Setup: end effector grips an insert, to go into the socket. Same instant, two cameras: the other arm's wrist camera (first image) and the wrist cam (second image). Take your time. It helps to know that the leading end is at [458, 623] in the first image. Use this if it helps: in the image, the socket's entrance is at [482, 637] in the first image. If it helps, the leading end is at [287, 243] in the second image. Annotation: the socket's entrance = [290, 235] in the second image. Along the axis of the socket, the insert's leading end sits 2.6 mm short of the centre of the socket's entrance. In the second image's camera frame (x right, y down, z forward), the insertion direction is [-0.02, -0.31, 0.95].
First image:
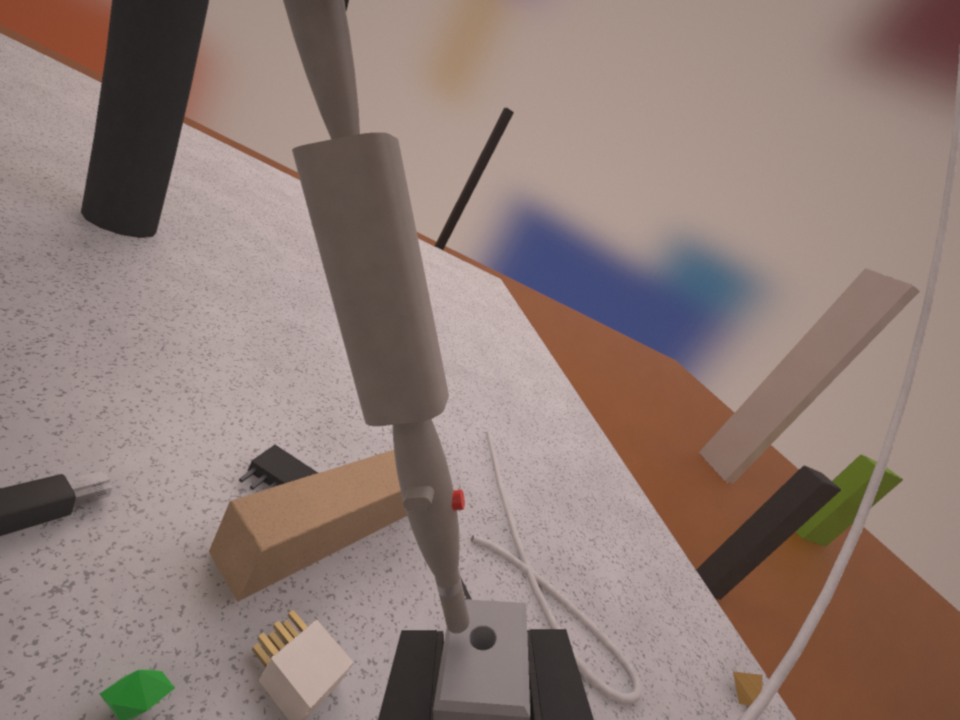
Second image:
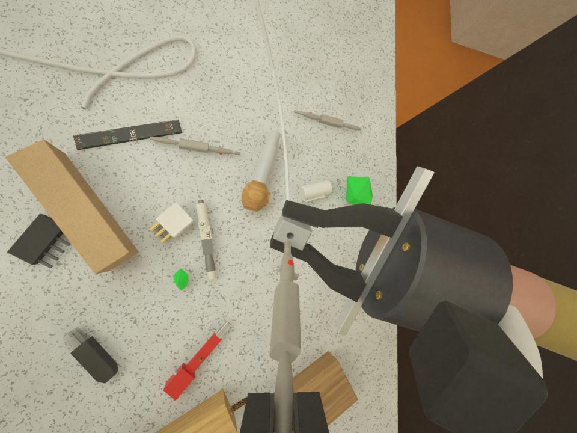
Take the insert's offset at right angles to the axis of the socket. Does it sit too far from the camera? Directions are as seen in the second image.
Yes.

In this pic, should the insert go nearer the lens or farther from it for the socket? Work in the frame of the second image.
Nearer

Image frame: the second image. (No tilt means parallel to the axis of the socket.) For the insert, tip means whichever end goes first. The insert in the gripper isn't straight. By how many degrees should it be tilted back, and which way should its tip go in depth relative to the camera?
9°, tip away from the camera

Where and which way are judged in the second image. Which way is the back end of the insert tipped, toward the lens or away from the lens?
Away from the lens

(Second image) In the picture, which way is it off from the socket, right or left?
left

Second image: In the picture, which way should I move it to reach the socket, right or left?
right

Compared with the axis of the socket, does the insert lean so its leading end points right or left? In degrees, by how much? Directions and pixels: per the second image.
3° right

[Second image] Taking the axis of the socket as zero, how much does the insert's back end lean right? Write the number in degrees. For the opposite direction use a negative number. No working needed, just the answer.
-3

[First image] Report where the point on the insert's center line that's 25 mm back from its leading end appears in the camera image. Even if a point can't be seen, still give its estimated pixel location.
[425, 482]

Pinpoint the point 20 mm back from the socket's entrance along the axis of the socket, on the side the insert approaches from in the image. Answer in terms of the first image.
[483, 526]

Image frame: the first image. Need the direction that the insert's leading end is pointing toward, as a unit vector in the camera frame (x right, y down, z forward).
[0.16, 0.94, 0.31]

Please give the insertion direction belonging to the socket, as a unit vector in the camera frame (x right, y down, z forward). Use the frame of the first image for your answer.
[0.00, 0.96, 0.29]

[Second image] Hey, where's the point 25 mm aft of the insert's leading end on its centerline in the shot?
[287, 272]

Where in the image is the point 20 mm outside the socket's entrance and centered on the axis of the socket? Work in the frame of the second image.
[291, 251]

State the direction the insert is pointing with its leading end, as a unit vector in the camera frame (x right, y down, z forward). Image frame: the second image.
[0.01, -0.46, 0.89]

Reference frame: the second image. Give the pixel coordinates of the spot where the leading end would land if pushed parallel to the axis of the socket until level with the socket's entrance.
[287, 241]

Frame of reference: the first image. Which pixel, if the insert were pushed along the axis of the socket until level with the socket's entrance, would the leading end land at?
[458, 636]
